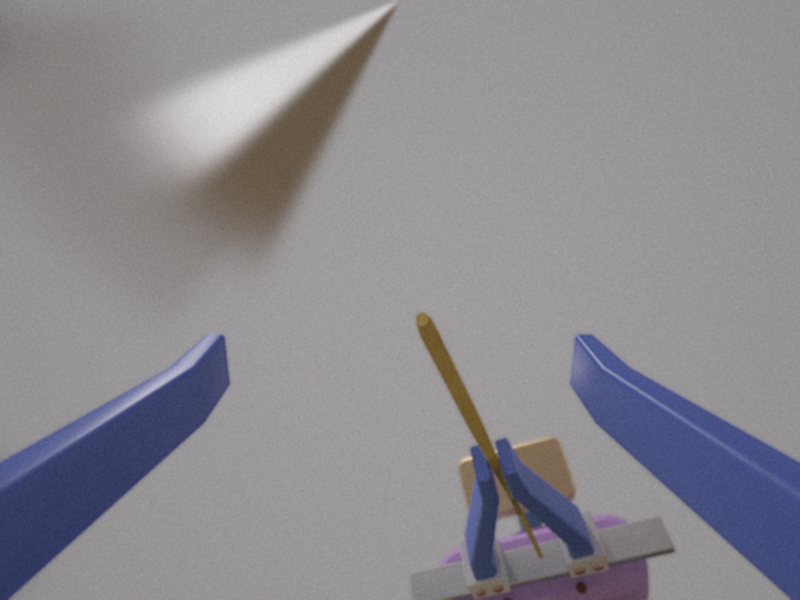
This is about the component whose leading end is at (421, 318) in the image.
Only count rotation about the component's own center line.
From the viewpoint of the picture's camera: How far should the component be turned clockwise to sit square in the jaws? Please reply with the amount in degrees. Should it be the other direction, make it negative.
9
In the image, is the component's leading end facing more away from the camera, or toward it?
toward
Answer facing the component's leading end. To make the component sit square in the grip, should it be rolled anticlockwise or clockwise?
clockwise
